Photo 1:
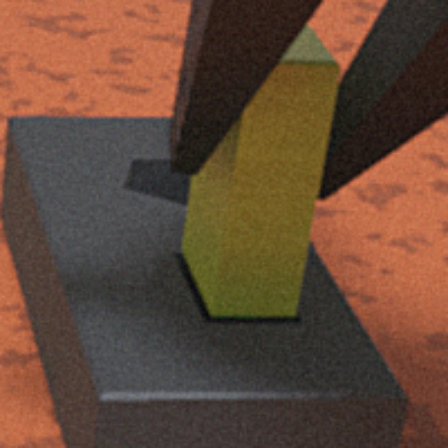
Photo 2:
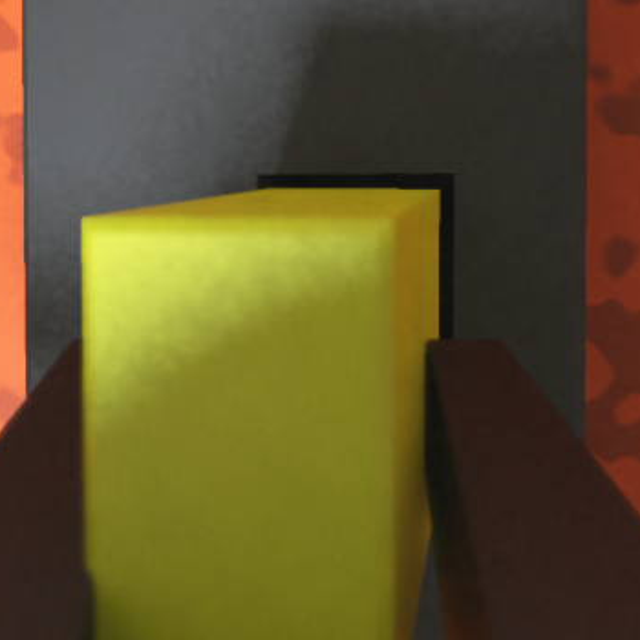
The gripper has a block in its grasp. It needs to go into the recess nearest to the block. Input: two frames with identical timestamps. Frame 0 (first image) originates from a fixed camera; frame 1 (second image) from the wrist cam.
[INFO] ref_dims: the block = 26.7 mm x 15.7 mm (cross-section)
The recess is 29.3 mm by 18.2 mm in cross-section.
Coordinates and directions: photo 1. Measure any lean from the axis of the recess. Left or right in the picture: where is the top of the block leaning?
Right
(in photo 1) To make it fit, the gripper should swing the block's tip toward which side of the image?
Right
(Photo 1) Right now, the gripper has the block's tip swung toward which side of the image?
Left
